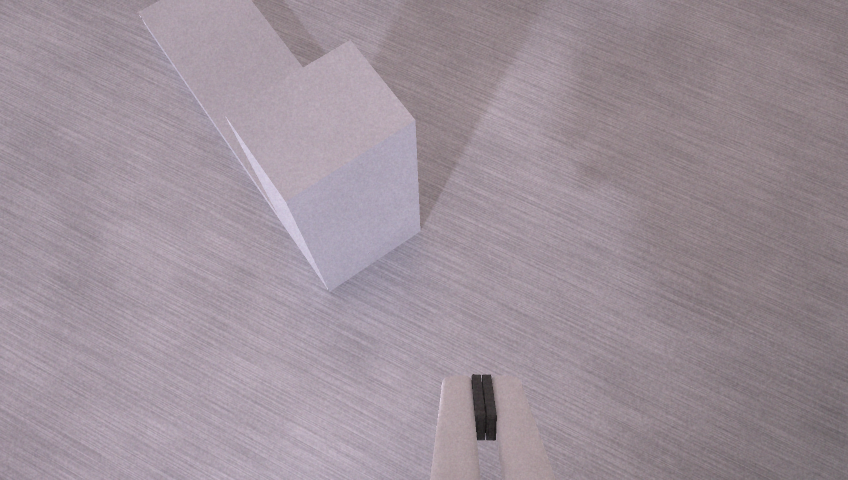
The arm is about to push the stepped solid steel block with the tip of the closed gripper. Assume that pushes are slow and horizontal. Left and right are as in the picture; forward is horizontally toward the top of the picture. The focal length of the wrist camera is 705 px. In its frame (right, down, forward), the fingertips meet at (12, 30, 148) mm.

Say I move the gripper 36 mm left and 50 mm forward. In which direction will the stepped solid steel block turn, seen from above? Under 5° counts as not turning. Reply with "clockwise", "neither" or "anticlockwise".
neither
